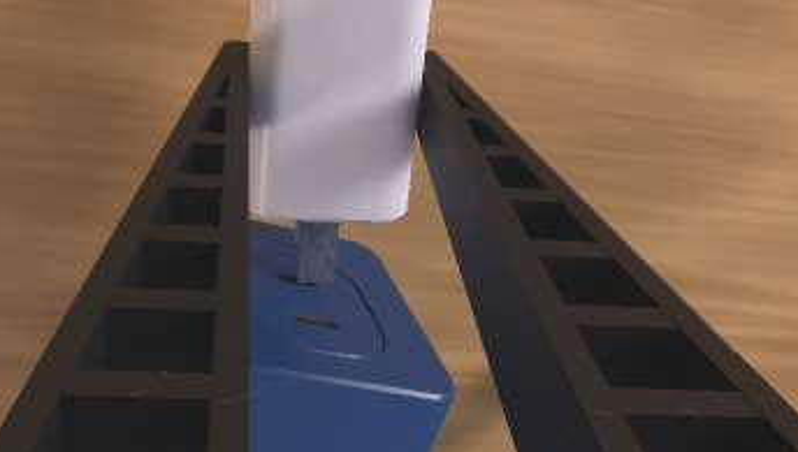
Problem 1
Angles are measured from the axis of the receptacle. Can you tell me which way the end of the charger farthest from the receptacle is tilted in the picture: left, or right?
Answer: Left

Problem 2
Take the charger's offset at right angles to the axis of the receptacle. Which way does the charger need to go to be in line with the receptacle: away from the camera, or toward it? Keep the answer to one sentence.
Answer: It needs to go toward the camera.

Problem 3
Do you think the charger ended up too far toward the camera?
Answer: No

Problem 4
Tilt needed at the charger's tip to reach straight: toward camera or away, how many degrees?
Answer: Toward, 10°

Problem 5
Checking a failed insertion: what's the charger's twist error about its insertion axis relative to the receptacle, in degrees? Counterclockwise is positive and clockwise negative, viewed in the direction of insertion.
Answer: -10°

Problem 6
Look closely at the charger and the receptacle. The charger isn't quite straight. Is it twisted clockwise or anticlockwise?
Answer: clockwise

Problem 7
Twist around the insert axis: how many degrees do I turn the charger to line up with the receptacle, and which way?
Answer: 10°, counterclockwise
